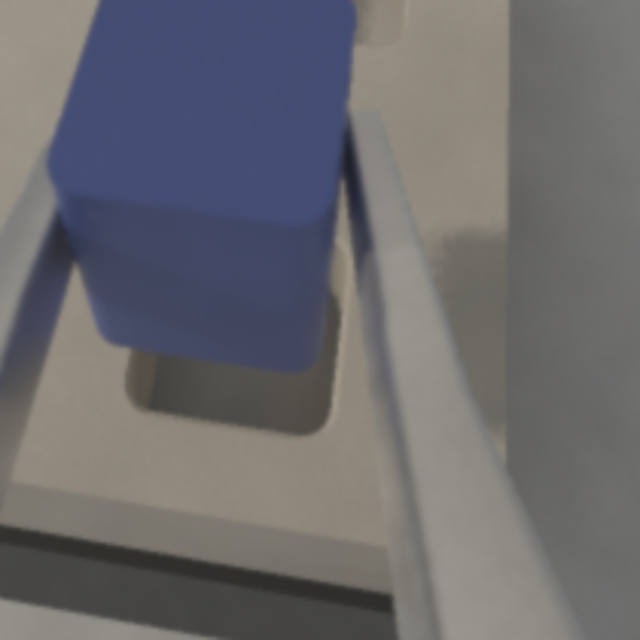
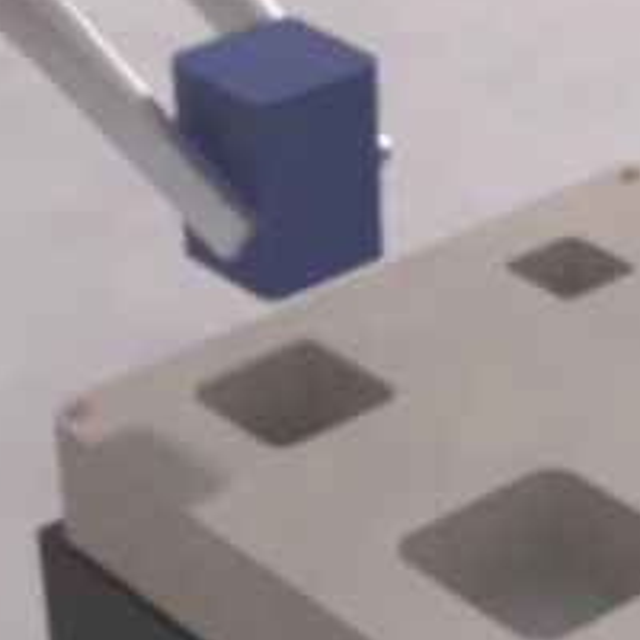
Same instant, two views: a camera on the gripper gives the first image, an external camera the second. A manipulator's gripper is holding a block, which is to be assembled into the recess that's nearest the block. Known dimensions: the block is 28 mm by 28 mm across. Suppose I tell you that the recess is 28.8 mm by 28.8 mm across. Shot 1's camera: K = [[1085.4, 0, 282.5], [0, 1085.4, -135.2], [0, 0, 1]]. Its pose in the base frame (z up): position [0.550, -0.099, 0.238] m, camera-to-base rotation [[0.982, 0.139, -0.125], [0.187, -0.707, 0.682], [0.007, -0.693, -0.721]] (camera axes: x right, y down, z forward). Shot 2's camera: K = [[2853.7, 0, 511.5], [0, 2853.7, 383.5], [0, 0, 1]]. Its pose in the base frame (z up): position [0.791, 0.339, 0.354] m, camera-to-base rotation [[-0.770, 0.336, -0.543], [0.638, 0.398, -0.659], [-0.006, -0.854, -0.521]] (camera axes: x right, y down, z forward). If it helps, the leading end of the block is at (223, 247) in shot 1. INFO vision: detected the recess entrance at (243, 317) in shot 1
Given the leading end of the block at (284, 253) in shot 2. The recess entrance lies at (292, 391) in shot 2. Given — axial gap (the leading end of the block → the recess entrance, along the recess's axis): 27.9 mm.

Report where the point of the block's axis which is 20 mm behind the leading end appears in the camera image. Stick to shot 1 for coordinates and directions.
(217, 171)
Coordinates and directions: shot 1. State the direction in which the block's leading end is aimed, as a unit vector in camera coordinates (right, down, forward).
[0.00, 0.69, 0.72]
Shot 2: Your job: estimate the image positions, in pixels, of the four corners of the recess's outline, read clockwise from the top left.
(183, 388), (304, 335), (400, 393), (278, 450)
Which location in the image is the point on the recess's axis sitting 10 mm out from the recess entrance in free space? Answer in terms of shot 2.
(289, 345)
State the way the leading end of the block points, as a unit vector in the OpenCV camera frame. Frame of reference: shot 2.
[0.01, 0.86, 0.52]
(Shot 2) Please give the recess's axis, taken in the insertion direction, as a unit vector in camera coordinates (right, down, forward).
[0.01, 0.85, 0.52]
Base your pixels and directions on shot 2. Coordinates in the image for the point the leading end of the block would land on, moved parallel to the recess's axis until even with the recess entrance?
(291, 383)
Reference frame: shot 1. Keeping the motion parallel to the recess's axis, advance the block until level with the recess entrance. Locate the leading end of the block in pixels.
(230, 331)
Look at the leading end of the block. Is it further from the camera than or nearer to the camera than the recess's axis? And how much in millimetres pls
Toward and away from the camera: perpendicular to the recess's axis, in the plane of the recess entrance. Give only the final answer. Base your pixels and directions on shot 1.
2 mm nearer
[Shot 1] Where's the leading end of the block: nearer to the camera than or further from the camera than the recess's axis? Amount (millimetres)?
2 mm nearer
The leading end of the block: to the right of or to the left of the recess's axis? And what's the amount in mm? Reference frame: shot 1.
2 mm left
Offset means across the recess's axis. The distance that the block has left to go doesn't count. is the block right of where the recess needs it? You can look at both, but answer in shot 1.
no
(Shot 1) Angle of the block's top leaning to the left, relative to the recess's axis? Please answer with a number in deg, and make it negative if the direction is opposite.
0
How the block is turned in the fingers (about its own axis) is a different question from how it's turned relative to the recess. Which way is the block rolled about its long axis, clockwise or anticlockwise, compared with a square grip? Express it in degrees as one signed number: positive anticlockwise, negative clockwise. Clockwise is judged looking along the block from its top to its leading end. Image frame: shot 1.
-9
